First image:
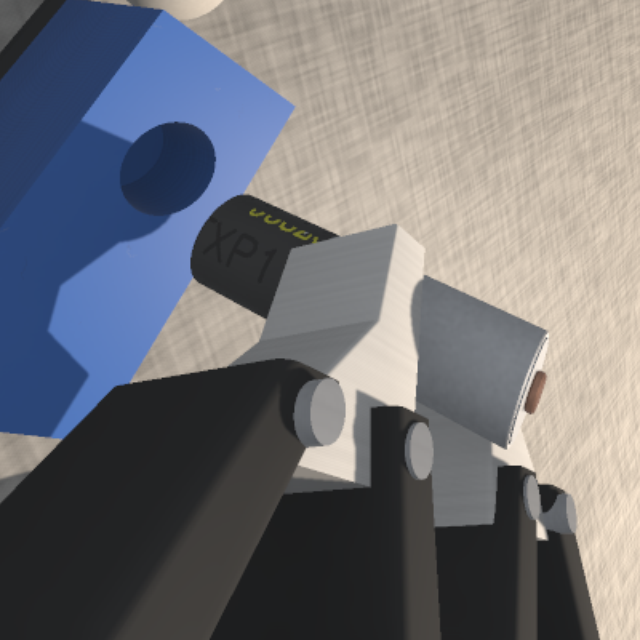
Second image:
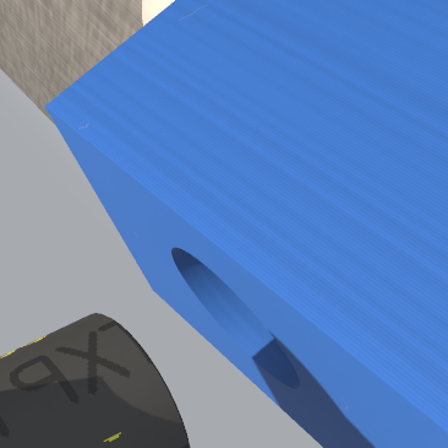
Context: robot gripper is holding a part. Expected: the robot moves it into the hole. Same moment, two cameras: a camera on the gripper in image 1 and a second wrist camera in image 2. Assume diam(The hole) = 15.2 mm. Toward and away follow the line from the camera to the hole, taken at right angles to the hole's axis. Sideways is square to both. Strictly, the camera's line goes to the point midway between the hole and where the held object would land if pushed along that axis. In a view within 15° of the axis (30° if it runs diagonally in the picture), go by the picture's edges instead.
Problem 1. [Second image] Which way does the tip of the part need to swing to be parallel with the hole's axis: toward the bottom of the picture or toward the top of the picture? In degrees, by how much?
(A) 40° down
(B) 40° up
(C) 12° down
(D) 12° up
D

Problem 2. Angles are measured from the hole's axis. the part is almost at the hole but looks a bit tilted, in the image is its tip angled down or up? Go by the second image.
its tip is angled down.

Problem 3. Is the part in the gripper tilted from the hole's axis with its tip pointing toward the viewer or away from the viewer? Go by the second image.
away

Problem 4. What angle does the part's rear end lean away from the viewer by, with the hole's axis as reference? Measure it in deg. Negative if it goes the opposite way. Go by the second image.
-16

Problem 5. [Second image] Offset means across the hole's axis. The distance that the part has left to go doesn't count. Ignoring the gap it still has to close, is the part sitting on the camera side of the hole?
Yes

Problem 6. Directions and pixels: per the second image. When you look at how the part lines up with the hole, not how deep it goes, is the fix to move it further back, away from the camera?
Yes
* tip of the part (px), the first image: (226, 237)
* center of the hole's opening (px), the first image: (170, 168)
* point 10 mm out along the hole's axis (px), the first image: (202, 183)
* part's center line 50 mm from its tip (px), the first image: (530, 389)
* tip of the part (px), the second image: (138, 397)
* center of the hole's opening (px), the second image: (233, 317)
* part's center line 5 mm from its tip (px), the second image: (82, 425)
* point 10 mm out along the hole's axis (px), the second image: (144, 391)
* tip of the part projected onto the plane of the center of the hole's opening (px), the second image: (250, 303)
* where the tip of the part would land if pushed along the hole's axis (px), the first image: (189, 217)

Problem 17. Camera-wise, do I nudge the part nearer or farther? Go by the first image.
nearer

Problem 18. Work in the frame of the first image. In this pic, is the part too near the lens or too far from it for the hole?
Too far
